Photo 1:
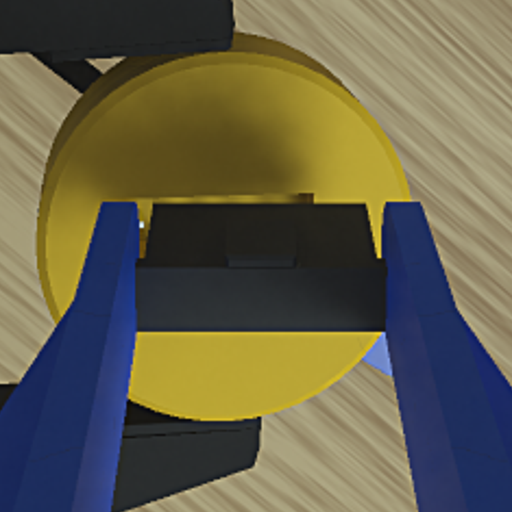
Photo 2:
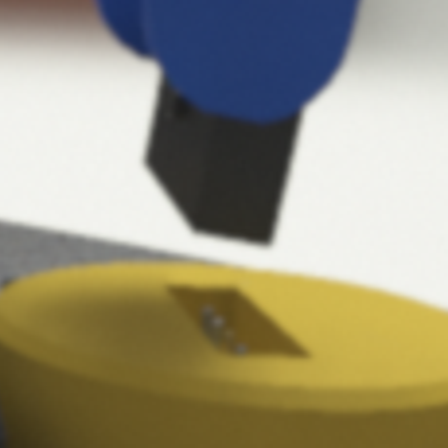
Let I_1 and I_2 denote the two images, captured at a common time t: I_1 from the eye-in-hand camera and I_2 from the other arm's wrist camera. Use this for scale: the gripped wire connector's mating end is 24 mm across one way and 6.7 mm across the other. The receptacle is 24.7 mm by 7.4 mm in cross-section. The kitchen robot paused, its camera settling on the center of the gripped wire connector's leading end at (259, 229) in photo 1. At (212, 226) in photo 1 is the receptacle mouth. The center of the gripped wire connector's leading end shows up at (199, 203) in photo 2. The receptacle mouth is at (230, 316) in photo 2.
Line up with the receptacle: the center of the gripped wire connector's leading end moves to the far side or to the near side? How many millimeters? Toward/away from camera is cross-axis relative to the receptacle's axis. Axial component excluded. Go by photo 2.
4 mm to the near side
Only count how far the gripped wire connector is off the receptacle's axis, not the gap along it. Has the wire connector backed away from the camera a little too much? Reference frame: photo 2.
Yes
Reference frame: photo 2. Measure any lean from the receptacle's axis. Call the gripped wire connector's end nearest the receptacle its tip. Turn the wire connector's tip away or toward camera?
toward
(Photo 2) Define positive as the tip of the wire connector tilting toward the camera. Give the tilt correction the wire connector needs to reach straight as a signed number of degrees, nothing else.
5
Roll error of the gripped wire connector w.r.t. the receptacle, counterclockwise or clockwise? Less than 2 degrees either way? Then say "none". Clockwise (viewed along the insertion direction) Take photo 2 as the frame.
none
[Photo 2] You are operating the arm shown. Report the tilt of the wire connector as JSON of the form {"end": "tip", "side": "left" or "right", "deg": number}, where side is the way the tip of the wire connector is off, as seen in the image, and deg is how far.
{"end": "tip", "side": "left", "deg": 9}
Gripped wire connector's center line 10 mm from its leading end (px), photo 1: (260, 271)
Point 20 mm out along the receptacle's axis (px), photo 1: (229, 286)
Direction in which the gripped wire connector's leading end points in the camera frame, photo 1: [0.00, -0.22, 0.98]
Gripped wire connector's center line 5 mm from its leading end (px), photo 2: (212, 147)
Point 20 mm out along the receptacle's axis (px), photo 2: (246, 76)
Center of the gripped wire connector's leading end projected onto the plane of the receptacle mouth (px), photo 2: (192, 303)
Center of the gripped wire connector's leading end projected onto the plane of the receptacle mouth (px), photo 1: (250, 206)
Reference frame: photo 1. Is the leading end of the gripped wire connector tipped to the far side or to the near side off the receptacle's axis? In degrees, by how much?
5 degrees to the near side
